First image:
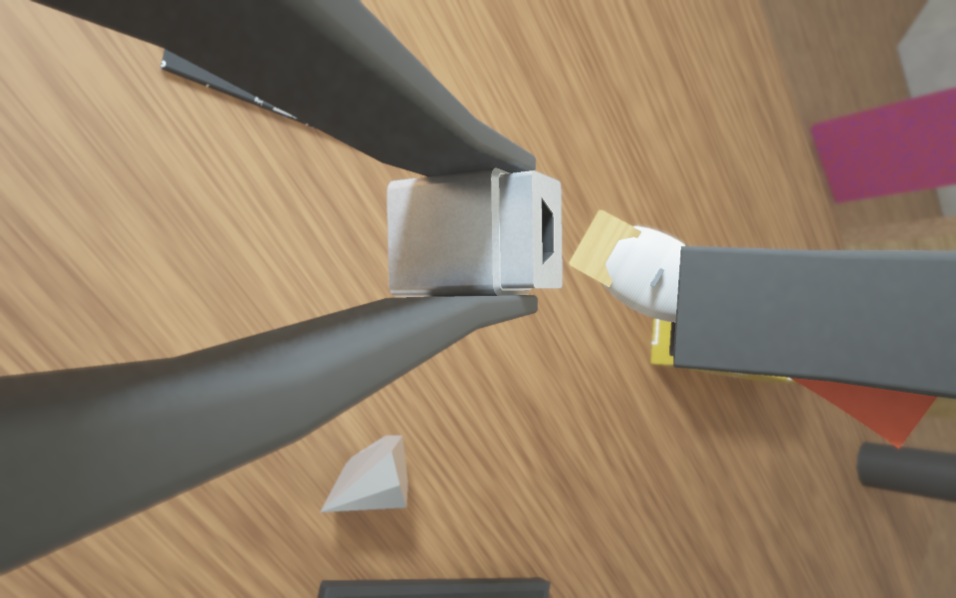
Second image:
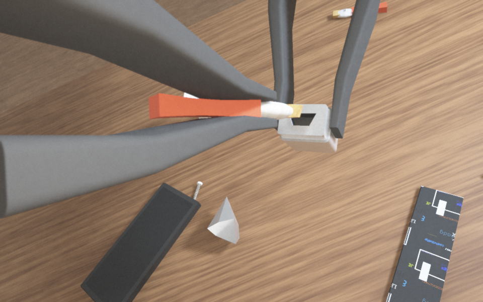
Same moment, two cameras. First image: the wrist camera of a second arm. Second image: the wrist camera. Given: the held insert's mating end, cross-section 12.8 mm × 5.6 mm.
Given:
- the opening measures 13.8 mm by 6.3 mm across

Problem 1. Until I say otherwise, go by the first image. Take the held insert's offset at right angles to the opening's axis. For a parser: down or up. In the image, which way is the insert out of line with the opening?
down
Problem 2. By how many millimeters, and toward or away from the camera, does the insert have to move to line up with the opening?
1.2 mm away from the camera.
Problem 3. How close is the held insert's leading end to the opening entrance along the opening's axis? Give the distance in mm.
8.7 mm
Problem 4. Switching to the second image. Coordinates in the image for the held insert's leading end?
(294, 112)
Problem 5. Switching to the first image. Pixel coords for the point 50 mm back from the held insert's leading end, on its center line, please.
(812, 361)
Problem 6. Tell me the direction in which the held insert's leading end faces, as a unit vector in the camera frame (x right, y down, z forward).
[-0.85, -0.50, 0.17]
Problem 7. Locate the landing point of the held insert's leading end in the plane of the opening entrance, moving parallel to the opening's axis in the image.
(546, 239)
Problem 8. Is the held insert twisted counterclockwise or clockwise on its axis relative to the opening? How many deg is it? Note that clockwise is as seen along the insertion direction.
0 degrees
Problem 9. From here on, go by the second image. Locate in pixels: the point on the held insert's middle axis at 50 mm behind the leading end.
(202, 108)
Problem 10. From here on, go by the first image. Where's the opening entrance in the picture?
(547, 232)
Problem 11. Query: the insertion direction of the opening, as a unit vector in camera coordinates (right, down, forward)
[-0.87, 0.01, 0.48]
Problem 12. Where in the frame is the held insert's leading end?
(584, 237)
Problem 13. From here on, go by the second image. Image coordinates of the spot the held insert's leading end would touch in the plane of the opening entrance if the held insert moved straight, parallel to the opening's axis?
(298, 117)
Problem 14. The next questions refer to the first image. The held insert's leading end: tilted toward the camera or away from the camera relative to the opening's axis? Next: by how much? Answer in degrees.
toward, 14 degrees
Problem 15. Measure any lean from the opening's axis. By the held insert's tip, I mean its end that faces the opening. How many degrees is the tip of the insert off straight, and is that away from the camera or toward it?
14°, toward the camera
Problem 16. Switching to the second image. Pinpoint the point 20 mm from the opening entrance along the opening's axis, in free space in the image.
(291, 106)
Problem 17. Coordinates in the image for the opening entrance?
(301, 119)
